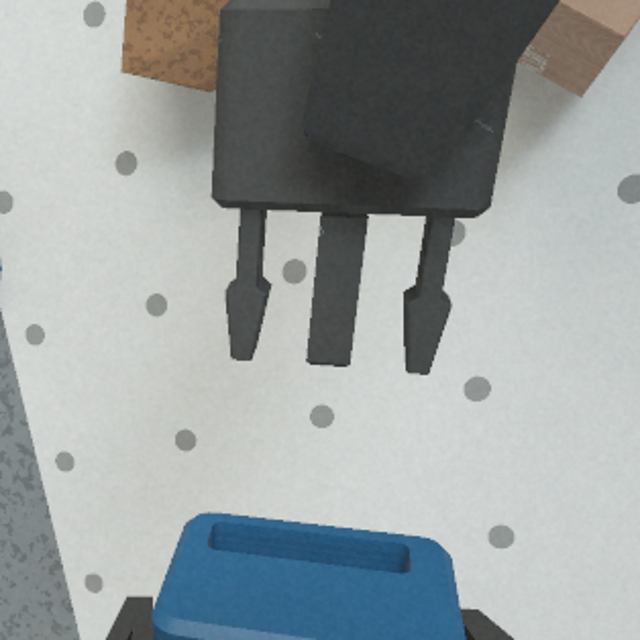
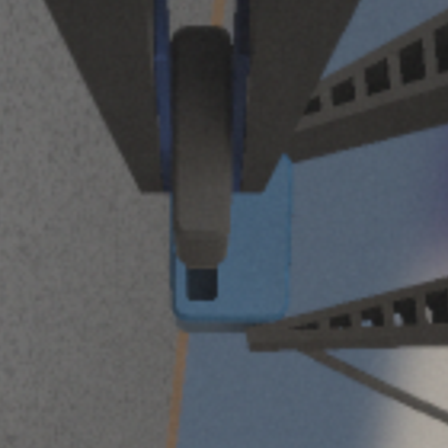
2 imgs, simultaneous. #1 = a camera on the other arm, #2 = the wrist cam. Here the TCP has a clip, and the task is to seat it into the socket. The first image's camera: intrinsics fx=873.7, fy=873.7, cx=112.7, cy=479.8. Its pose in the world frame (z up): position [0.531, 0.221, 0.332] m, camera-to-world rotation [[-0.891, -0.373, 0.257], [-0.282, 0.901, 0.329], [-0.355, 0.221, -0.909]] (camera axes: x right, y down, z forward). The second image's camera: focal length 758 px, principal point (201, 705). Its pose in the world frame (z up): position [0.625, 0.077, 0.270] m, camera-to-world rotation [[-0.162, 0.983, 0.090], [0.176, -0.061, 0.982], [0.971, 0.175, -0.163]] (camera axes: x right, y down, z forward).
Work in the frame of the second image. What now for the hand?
It's lined up and straight, so guide it straight in.
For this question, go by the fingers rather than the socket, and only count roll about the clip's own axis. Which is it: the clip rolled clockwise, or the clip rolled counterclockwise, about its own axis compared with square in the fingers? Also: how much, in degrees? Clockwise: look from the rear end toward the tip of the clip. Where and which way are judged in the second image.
0°
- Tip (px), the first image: (328, 358)
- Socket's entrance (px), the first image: (307, 546)
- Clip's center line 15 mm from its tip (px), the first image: (343, 225)
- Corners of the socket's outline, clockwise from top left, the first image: (213, 520), (408, 544), (411, 574), (205, 548)
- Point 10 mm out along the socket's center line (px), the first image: (315, 476)
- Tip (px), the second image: (201, 207)
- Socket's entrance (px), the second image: (201, 241)
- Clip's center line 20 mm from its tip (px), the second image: (201, 171)
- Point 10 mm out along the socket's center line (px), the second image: (201, 228)
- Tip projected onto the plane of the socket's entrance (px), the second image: (201, 241)
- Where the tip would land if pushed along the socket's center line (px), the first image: (307, 546)
